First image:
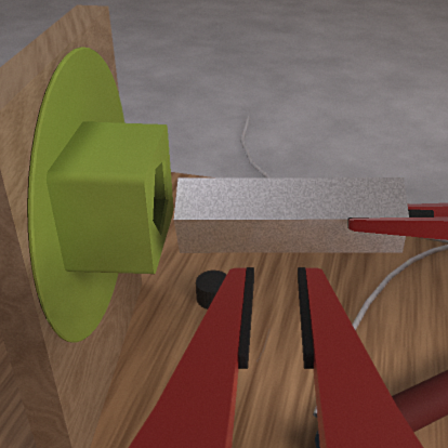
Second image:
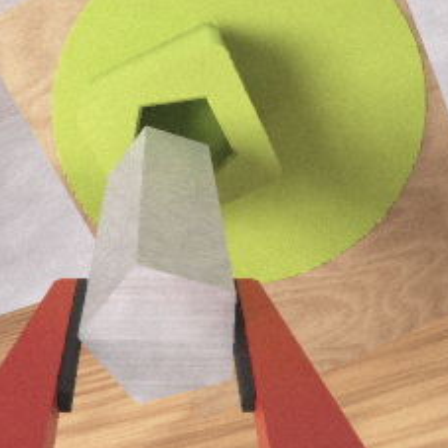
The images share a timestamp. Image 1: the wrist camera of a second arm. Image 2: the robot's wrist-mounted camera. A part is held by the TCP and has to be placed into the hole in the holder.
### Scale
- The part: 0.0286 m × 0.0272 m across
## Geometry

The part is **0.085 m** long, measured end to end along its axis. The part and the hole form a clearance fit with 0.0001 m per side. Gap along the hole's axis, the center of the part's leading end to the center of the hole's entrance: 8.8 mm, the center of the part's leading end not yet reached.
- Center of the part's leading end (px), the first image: [180, 214]
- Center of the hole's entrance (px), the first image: [160, 197]
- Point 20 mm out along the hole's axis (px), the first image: [211, 198]
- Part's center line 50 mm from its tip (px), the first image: [310, 213]
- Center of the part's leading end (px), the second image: [163, 176]
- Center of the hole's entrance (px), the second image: [180, 145]
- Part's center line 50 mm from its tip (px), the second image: [163, 253]
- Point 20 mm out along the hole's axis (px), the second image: [183, 170]
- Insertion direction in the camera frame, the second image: [0.00, -0.37, 0.93]
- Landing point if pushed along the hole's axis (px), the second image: [162, 164]
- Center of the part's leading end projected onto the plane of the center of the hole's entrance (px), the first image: [158, 213]
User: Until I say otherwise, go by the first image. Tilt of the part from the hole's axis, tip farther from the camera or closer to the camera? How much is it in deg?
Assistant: Farther, 0.8°
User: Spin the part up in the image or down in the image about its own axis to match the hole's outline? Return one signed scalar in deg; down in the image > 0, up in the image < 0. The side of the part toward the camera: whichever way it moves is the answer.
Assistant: +26.5
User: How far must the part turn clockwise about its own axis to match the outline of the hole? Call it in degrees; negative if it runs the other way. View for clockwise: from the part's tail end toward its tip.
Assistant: -26.5
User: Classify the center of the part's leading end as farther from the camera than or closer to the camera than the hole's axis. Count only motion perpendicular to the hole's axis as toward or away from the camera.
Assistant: Closer
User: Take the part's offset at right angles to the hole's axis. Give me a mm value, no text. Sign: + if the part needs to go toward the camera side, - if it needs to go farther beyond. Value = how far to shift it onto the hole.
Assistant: -4.2
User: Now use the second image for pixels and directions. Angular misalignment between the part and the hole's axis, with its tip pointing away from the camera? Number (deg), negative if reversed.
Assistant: +2.2
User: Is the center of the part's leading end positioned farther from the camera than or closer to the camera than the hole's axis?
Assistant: Farther
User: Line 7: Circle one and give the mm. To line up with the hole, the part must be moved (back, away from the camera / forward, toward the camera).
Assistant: Forward, toward the camera, 5.5 mm
